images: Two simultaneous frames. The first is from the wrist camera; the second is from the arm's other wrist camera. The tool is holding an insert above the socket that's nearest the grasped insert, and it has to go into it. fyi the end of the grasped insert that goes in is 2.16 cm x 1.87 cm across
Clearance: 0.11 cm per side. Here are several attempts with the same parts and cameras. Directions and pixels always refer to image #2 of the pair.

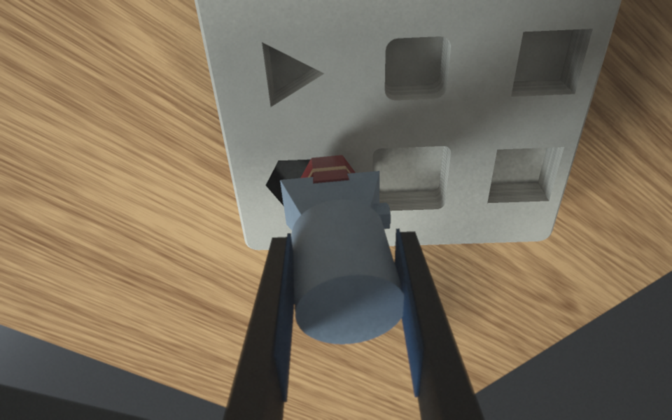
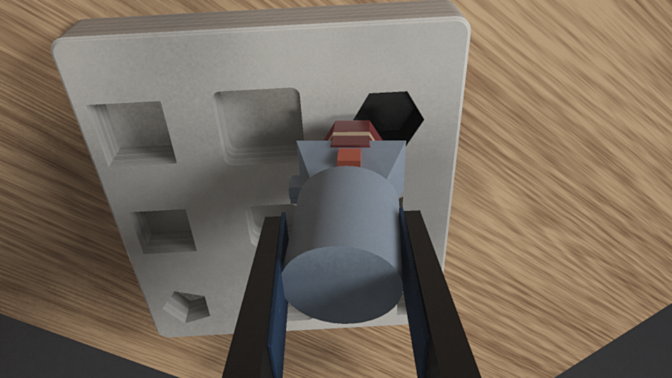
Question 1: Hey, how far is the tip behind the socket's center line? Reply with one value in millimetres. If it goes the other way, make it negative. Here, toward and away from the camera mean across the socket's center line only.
3

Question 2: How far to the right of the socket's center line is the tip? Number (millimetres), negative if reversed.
-12

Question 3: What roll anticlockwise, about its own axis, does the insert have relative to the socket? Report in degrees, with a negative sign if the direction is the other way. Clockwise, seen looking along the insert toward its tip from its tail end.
0

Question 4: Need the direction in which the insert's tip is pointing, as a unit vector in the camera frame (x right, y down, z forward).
[0.07, -0.58, 0.81]

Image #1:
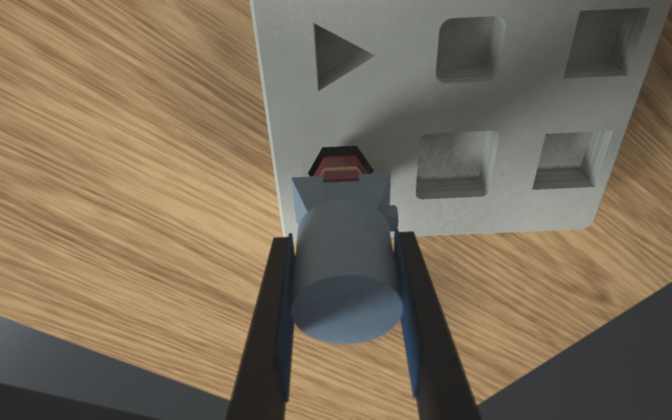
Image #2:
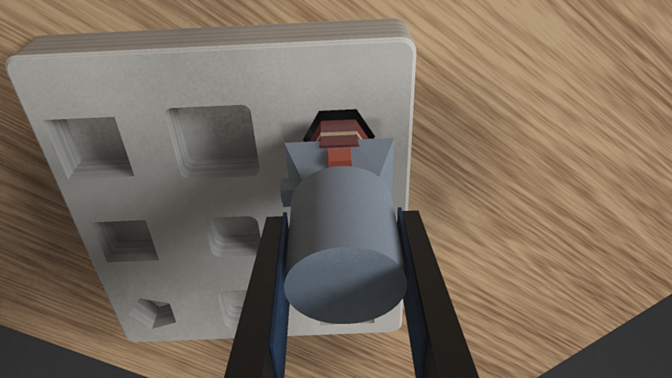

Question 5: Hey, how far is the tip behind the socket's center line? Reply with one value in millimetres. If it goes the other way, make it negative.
0

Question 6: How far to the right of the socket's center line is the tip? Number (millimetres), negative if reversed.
0

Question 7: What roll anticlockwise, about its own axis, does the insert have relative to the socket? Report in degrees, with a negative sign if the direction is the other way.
0

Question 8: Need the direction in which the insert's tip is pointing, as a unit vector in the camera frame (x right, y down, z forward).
[-0.01, -0.59, 0.81]

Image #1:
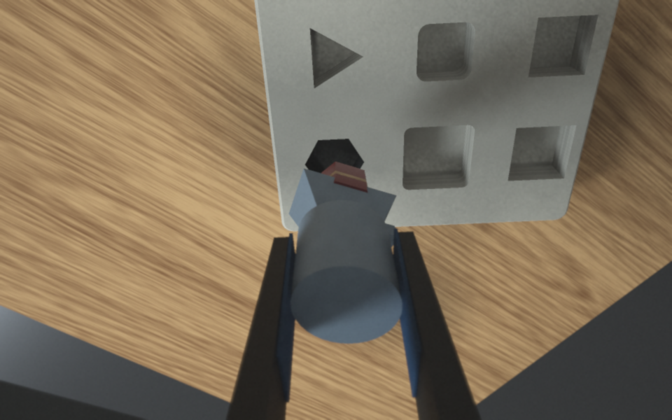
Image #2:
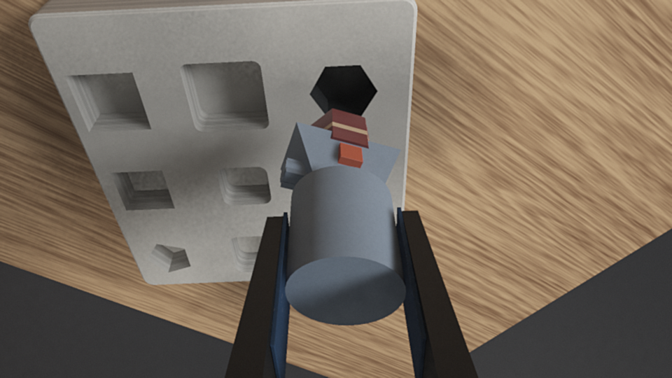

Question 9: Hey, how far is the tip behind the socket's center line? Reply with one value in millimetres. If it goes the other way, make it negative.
2

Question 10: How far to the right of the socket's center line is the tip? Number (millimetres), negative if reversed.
-2

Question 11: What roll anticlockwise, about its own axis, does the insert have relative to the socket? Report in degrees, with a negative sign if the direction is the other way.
-21

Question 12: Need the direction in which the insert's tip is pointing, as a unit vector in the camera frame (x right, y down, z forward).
[-0.02, -0.66, 0.75]
